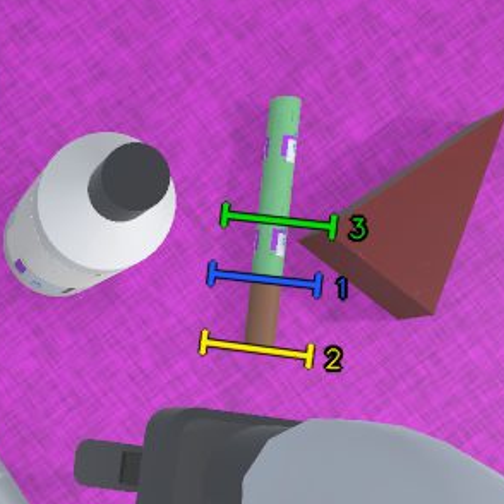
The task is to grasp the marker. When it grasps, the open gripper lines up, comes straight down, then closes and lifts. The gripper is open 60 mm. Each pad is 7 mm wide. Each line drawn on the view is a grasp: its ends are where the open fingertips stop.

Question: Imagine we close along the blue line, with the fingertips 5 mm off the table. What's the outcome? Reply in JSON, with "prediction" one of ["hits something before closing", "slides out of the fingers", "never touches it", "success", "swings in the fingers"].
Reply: {"prediction": "success"}
